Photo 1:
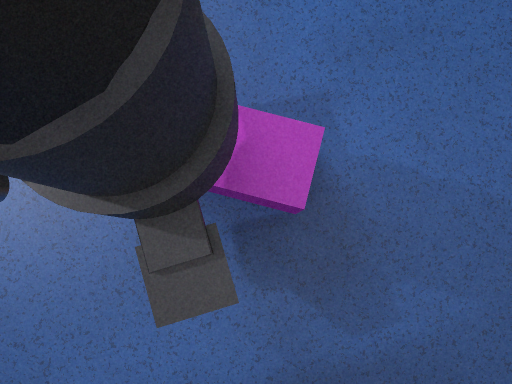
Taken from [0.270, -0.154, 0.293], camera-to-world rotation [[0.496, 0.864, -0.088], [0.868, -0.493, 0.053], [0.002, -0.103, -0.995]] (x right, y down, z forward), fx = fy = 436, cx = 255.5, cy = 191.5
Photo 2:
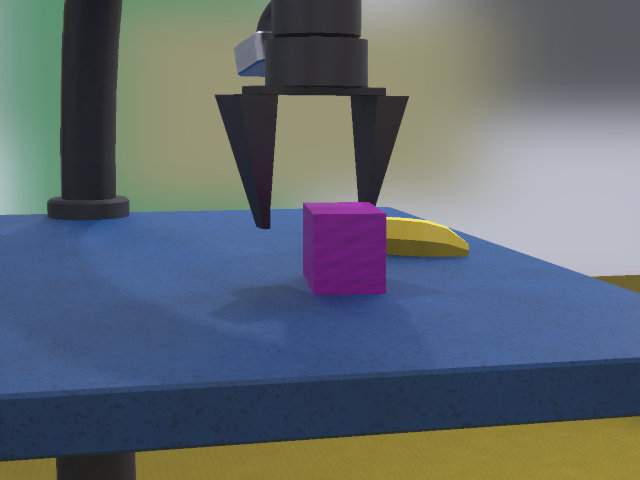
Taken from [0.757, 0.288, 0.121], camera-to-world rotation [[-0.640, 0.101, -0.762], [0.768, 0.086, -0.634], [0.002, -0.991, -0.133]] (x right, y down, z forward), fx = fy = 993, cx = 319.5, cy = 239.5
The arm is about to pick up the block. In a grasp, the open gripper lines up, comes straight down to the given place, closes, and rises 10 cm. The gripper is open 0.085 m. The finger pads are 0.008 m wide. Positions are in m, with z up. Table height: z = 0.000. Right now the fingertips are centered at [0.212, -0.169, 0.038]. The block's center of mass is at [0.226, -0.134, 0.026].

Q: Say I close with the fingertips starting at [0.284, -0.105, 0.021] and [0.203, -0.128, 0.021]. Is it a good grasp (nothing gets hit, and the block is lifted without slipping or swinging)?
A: No.
